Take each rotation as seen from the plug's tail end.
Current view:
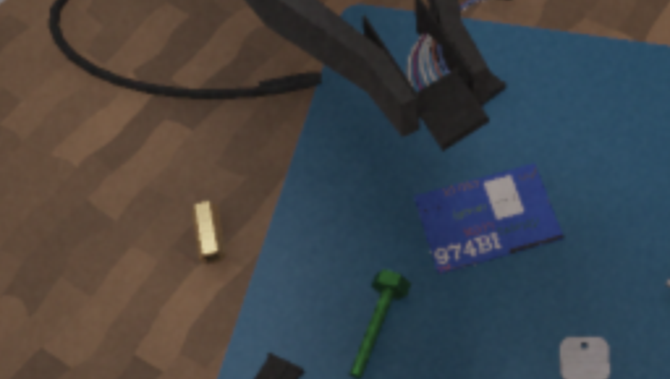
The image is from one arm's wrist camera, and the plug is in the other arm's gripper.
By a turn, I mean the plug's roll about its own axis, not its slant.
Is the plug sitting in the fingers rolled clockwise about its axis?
yes
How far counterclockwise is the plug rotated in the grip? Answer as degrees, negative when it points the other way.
-18
